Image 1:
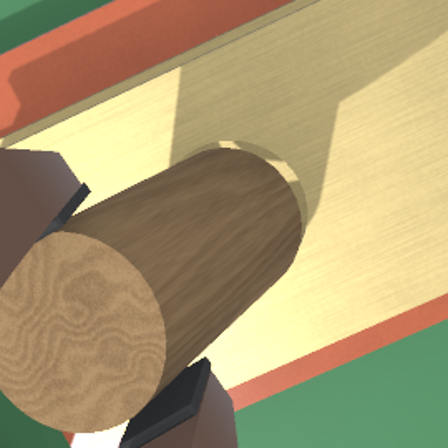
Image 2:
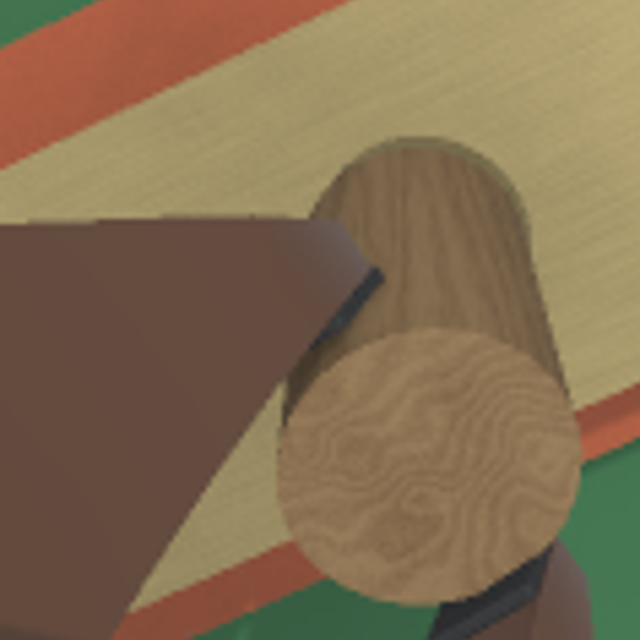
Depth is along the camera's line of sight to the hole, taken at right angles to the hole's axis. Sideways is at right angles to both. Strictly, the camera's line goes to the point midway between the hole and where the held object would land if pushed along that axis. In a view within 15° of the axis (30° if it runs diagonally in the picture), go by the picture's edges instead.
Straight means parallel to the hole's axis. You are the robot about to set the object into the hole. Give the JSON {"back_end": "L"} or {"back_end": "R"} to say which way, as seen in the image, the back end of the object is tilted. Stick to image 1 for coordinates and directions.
{"back_end": "L"}

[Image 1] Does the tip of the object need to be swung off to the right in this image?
No.

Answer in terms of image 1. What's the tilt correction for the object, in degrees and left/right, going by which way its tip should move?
14° left
